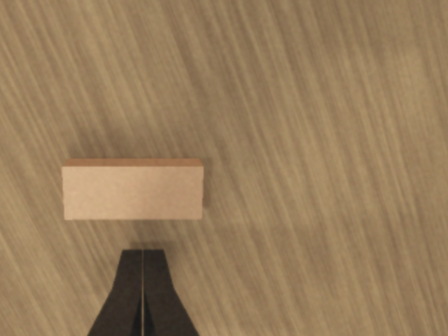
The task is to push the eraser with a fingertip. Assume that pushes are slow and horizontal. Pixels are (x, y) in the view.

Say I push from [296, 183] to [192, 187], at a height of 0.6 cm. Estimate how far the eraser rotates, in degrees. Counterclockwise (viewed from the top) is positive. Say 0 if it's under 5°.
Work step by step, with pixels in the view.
In the view, it goes mostly left.
The center of mass is at [133, 188].
The push's line passes through the center of mass.
Pushing left, through the center of mass, slides it with almost no turn.
Answer: 0
